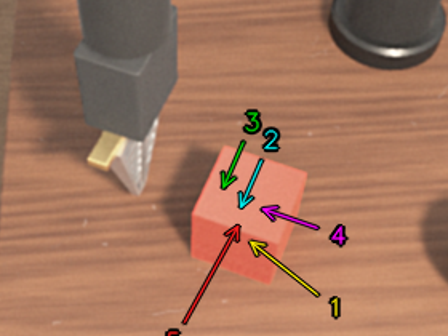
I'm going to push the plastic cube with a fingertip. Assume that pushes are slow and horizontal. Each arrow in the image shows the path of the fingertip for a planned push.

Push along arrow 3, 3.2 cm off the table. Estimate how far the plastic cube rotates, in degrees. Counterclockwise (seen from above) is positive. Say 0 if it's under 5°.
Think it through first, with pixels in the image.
The push goes from [243, 142] to [223, 187].
In the image, it goes mostly down.
The center of mass is at [247, 216]. Projected to the push's height, it's at [247, 211].
The push's line passes left of the center of mass.
Pushing down, left of the center of mass, turns it counterclockwise.
Answer: 28
